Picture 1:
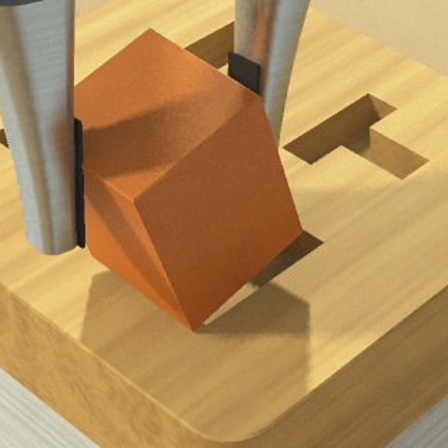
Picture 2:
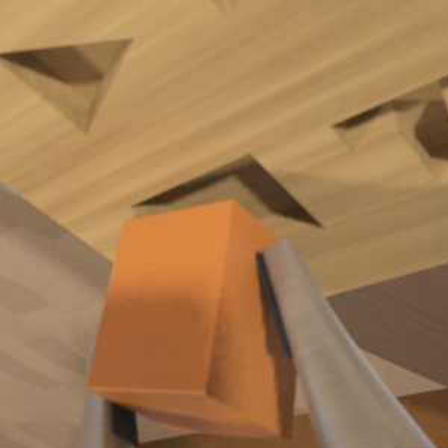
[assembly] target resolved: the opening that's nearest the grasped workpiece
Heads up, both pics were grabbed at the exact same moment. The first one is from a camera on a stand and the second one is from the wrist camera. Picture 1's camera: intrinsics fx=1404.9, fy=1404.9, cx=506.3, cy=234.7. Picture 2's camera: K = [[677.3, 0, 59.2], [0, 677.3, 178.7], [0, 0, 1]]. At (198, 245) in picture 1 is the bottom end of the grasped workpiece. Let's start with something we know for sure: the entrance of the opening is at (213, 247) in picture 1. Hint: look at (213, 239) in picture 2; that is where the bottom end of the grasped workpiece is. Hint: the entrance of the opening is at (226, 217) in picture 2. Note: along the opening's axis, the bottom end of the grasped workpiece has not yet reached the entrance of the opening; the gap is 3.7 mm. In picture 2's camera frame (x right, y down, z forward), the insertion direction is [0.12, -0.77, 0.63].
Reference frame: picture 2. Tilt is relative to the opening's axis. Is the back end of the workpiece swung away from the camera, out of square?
Yes

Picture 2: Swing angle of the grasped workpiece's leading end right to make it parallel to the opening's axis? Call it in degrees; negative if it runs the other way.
-9.0

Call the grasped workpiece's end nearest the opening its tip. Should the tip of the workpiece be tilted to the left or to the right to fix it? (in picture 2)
The tip should be tilted to the left.

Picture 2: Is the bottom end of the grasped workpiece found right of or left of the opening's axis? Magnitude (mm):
Left, 2.9 mm

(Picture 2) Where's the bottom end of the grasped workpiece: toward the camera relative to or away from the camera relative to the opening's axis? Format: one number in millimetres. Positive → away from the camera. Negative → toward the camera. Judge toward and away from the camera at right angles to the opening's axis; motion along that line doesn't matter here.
2.8

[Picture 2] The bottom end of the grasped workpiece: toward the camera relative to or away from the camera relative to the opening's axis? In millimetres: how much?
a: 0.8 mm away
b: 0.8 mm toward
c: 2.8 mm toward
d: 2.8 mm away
d

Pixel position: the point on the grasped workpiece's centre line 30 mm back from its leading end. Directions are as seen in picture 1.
(153, 137)

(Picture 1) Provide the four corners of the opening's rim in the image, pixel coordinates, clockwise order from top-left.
(101, 252), (220, 178), (324, 242), (206, 325)

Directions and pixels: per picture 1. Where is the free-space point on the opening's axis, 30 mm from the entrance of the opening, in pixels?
(194, 118)

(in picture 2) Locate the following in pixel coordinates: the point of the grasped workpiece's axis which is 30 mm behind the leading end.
(191, 378)

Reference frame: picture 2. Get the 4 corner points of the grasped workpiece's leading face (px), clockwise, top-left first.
(123, 219), (233, 197), (306, 260), (197, 272)

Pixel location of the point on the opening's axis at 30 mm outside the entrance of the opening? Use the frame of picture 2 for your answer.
(231, 348)

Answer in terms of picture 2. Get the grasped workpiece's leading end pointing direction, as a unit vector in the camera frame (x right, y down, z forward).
[0.24, -0.85, 0.46]

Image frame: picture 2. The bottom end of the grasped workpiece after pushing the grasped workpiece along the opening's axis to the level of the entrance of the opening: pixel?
(213, 225)

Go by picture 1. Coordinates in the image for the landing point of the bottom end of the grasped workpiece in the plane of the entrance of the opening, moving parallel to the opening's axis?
(200, 260)
